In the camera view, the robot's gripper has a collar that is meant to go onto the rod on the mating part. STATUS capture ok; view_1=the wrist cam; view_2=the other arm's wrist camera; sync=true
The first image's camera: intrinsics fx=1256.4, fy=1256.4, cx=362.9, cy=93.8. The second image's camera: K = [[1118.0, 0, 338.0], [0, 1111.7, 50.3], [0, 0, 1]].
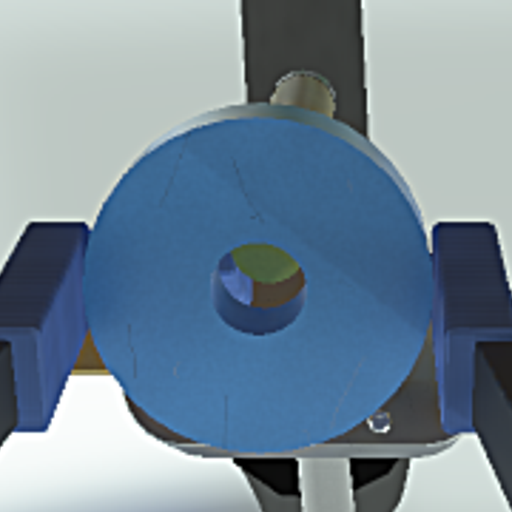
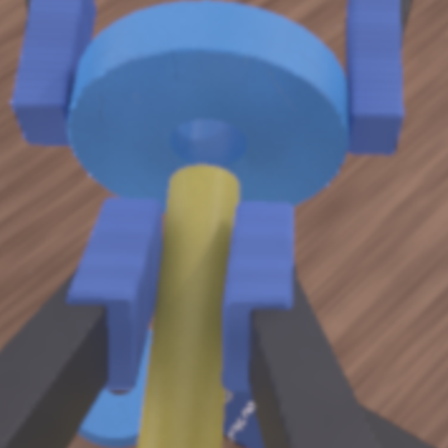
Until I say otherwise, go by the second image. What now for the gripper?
It's lined up and straight, so push it straight on.
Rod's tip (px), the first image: (268, 246)
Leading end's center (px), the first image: (264, 264)
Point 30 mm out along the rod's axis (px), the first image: (249, 326)
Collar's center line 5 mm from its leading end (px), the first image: (261, 277)
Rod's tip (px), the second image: (204, 185)
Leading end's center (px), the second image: (208, 143)
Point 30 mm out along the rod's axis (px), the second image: (218, 38)
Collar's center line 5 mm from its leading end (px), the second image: (211, 118)
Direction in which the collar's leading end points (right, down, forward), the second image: [0.00, 0.74, -0.68]
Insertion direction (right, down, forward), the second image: [0.00, 0.74, -0.68]
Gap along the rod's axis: 8 mm
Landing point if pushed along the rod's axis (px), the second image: (204, 185)
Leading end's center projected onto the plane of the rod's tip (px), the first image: (268, 246)
